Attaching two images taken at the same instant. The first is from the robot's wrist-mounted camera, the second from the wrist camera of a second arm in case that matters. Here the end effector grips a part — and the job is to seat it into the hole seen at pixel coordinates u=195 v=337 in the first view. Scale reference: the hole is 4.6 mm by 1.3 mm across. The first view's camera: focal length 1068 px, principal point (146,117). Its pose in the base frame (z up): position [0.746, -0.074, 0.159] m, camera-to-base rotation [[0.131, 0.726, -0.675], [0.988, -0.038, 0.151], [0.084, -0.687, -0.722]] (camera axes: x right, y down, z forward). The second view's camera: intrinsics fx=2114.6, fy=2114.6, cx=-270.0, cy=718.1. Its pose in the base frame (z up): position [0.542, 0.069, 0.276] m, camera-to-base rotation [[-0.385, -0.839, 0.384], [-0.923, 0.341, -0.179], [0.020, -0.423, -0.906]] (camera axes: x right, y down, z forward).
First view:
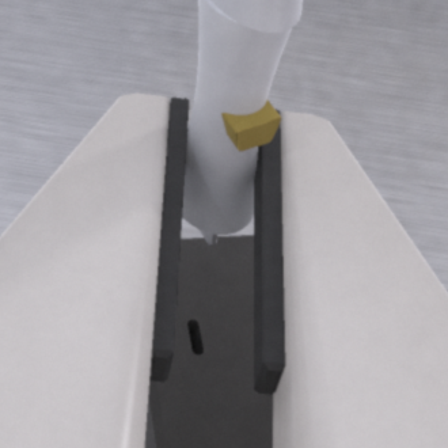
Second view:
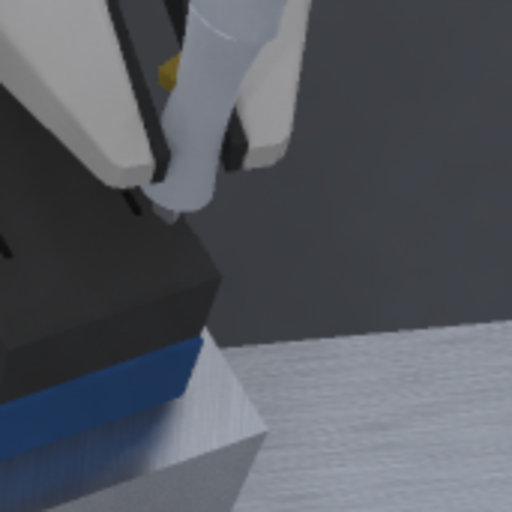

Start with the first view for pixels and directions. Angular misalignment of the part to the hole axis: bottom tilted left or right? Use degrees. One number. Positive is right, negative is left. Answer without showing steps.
1
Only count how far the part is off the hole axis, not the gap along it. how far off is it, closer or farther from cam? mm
farther, 8.3 mm
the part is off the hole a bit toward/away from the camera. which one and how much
away, 8.3 mm
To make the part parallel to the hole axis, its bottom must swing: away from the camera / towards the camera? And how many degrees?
0°
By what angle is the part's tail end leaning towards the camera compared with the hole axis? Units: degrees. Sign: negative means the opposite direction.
0
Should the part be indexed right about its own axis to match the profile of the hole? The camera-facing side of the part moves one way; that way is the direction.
no
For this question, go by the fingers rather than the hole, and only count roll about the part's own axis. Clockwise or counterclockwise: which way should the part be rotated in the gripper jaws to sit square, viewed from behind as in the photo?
Clockwise
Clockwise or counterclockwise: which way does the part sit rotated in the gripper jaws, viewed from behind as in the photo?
Counterclockwise
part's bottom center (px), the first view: (205,235)
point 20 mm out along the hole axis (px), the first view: (219,226)
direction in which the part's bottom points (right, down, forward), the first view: [-0.07, 0.68, 0.73]
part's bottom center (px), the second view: (162,216)
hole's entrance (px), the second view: (132,202)
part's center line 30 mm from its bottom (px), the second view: (220,44)
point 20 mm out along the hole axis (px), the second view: (163,96)
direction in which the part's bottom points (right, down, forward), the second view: [-0.04, 0.43, 0.90]
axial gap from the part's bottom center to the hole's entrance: 7.6 mm
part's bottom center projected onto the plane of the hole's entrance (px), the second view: (150,253)
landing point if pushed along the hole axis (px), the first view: (197,275)
